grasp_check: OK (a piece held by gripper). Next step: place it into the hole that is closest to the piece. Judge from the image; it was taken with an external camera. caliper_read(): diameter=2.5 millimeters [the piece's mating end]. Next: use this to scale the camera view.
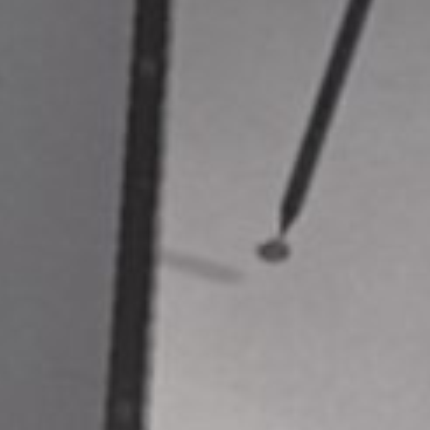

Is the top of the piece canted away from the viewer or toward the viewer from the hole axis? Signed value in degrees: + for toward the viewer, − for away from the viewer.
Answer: -21
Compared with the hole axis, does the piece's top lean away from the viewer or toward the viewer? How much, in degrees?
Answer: away, 21 deg
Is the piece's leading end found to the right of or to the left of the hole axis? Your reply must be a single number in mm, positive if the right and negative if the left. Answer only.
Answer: 0.7
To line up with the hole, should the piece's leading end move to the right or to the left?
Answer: left
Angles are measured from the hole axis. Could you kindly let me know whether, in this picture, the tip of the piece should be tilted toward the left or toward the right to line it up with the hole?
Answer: The tip should be tilted toward the right.
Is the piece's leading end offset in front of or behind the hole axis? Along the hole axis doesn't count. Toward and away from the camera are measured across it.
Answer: in front
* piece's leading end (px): [280, 237]
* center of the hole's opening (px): [272, 249]
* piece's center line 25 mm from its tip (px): [349, 33]
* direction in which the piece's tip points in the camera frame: [-0.22, 0.79, 0.57]
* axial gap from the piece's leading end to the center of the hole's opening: 5.8 mm
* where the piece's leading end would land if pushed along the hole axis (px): [276, 272]
